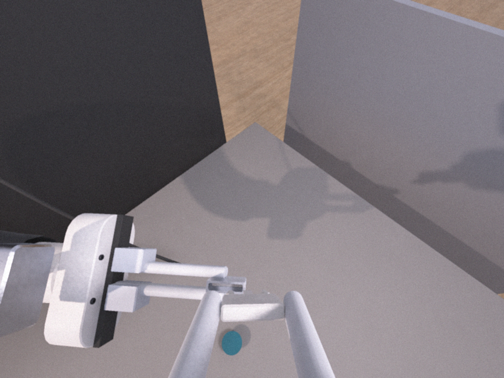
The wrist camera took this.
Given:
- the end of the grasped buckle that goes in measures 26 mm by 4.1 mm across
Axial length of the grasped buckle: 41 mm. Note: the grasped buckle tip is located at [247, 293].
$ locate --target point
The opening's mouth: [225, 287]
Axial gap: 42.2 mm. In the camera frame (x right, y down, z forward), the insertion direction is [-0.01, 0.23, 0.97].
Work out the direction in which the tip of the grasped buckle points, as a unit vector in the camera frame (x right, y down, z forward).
[-0.11, 0.23, 0.97]
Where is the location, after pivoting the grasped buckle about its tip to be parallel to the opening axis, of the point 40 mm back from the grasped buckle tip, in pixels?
[244, 312]
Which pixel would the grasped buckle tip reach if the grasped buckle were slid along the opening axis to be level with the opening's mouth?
[248, 282]
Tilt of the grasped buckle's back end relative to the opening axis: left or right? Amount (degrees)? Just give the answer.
right, 6°
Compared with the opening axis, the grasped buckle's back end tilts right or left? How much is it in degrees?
right, 6°
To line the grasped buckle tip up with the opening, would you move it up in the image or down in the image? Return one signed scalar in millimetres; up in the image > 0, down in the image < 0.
-4
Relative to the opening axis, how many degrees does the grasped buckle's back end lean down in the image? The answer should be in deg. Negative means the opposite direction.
0
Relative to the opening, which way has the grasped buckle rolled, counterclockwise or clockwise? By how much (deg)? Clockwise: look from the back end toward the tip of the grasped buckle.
counterclockwise, 3°
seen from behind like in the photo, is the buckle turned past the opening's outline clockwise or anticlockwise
anticlockwise
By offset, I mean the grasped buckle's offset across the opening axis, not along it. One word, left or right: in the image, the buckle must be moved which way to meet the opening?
left
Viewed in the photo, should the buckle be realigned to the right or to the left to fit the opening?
Left
